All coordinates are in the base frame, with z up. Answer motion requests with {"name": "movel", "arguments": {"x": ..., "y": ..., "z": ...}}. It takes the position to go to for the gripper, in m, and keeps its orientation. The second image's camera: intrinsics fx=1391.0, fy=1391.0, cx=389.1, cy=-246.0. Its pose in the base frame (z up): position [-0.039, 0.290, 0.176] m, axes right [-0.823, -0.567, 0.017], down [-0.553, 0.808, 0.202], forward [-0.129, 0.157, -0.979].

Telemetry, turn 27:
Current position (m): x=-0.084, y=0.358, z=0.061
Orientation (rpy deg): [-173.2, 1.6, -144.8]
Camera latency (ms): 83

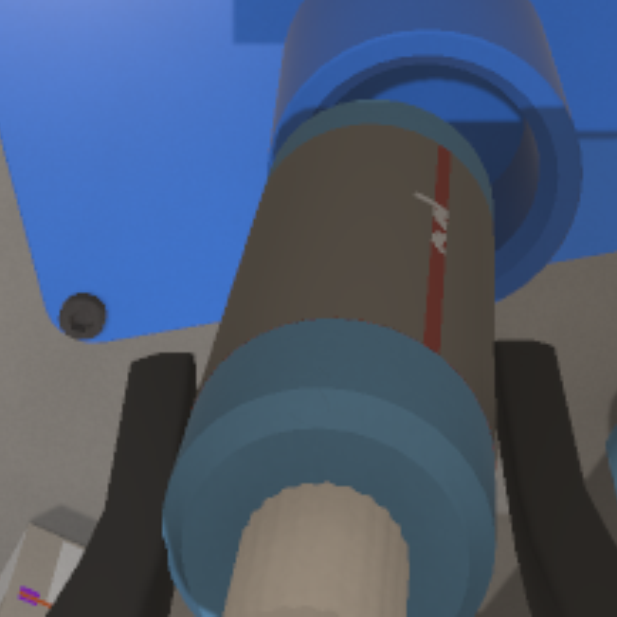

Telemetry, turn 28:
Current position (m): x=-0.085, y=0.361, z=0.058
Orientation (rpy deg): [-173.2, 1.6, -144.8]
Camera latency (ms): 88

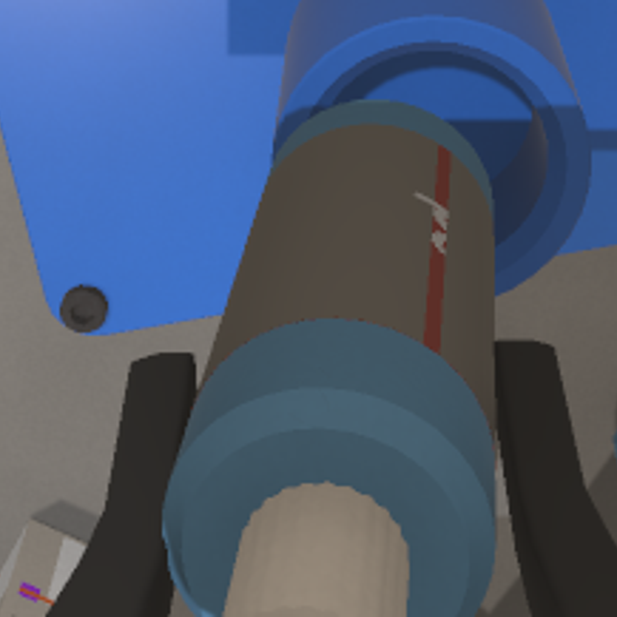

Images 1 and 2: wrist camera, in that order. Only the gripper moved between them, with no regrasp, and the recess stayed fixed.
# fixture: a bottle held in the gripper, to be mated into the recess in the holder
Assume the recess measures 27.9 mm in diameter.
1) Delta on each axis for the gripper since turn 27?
x=-0.001, y=0.003, z=-0.003

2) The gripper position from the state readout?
x=-0.085, y=0.361, z=0.058
